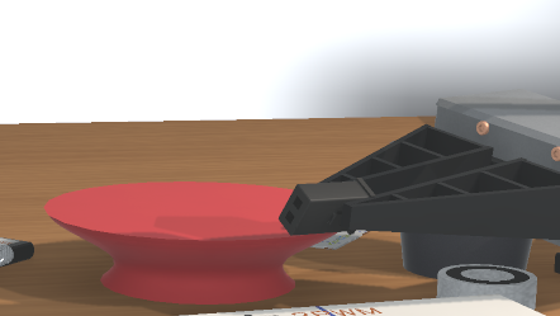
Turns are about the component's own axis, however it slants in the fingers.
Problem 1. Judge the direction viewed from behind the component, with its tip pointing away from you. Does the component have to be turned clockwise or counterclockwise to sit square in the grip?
clockwise
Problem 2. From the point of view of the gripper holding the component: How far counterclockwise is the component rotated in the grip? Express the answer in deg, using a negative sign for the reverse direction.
24.9
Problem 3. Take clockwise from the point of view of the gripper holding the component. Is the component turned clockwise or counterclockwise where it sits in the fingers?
counterclockwise
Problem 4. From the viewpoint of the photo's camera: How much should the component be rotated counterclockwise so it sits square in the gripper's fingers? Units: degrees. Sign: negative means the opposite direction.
24.9
